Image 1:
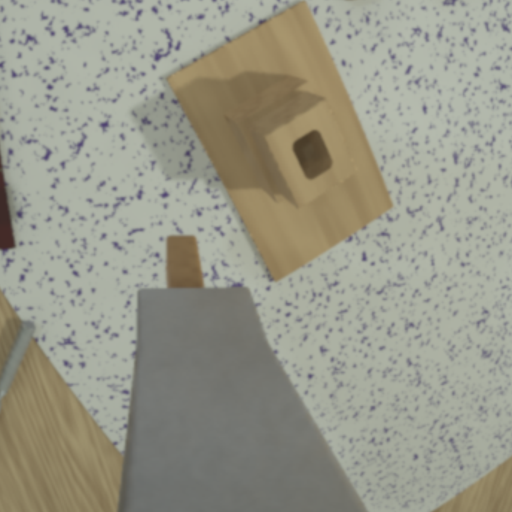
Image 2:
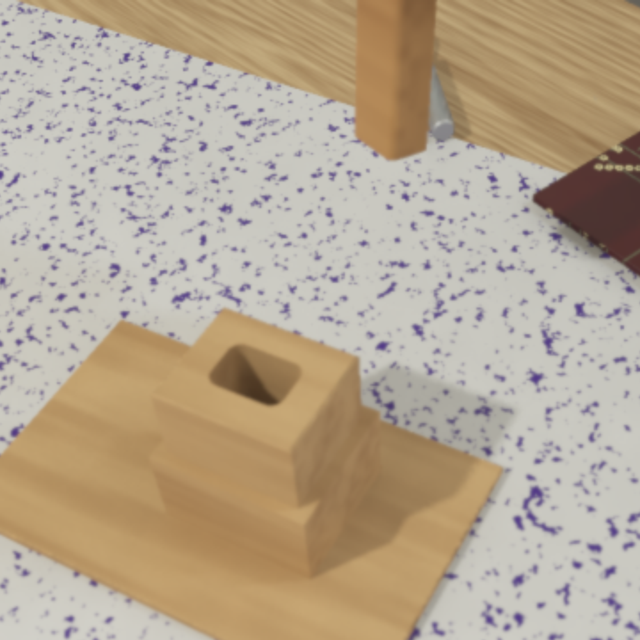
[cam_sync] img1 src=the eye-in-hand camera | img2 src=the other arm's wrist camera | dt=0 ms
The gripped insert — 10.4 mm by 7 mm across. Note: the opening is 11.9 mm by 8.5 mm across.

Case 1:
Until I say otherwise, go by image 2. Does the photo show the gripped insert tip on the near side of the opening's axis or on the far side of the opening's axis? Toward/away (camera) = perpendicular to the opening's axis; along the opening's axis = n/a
Far side

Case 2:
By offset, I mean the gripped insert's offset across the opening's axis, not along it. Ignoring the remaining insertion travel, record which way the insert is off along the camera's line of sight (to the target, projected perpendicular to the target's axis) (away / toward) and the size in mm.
Away, 34.7 mm

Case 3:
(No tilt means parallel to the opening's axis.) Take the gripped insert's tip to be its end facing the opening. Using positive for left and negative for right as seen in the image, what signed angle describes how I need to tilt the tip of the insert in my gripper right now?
-3°

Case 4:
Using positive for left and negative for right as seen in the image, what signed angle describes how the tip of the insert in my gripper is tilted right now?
3°

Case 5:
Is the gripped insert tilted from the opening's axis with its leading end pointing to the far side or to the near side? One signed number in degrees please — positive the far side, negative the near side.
-9

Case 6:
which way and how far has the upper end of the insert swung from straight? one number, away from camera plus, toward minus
+9°

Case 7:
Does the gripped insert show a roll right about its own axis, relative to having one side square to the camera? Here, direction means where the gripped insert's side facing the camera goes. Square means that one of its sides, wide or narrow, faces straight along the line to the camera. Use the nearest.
Yes

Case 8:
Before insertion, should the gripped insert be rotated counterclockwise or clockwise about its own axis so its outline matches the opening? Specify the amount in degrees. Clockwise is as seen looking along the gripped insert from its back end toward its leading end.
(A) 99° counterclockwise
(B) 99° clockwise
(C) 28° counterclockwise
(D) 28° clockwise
C

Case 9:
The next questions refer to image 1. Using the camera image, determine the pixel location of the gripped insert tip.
[181, 254]

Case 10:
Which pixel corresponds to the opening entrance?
[312, 155]

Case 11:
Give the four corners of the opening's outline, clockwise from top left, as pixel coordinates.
[289, 143], [317, 126], [334, 165], [307, 182]

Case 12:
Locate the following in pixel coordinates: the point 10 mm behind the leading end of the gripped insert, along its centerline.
[183, 277]

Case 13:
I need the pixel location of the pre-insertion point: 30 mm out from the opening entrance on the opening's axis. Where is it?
[369, 189]

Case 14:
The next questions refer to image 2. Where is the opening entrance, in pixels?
[255, 374]

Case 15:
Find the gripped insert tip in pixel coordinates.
[390, 141]

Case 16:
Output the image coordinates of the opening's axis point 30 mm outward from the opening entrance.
[226, 195]

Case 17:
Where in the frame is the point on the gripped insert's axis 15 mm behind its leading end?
[394, 37]

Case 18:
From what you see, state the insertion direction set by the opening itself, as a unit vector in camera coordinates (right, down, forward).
[0.06, 0.55, 0.83]

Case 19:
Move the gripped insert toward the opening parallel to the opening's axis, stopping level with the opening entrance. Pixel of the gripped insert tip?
[390, 199]

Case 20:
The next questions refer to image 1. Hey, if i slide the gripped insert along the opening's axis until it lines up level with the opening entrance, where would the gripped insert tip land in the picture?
[173, 237]

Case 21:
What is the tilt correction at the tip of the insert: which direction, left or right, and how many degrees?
Left, 7°

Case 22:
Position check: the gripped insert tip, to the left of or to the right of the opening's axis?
Left

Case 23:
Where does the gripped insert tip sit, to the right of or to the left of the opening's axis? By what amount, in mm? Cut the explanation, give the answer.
Left, 35.8 mm
